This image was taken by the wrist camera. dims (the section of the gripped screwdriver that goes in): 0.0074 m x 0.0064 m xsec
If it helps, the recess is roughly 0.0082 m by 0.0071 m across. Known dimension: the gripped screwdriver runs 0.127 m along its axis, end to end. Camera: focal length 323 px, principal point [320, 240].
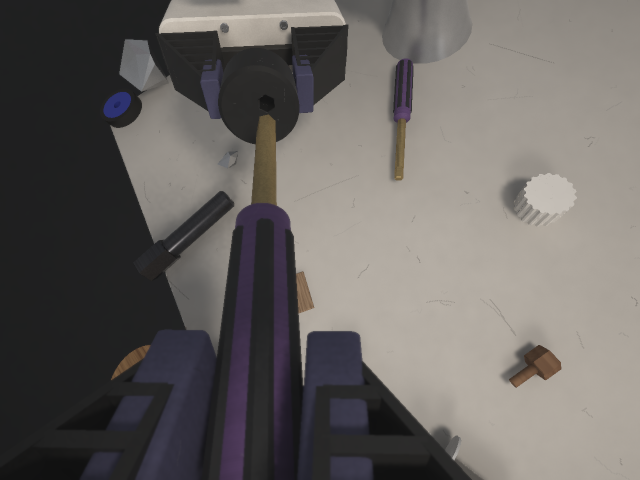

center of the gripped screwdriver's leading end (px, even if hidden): [266, 122]
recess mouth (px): [266, 103]
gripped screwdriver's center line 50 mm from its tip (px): [264, 197]
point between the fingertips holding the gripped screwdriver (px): [264, 365]
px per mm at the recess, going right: 2.2
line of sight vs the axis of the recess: 23°
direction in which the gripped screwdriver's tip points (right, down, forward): [-0.10, -0.71, 0.70]
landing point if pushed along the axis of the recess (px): [265, 98]
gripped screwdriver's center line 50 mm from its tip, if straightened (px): [269, 198]
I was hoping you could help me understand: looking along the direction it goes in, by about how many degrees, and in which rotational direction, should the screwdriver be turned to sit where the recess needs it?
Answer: 20° counterclockwise
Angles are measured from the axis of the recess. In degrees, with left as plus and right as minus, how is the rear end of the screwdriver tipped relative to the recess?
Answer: +2°
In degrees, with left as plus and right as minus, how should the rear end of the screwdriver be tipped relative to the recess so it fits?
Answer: -2°
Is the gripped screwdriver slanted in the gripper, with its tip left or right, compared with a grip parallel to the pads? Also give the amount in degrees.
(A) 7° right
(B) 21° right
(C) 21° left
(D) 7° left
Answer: D
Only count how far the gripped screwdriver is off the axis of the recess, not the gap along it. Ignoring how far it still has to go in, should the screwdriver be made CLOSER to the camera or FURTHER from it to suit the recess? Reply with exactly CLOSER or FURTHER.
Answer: FURTHER
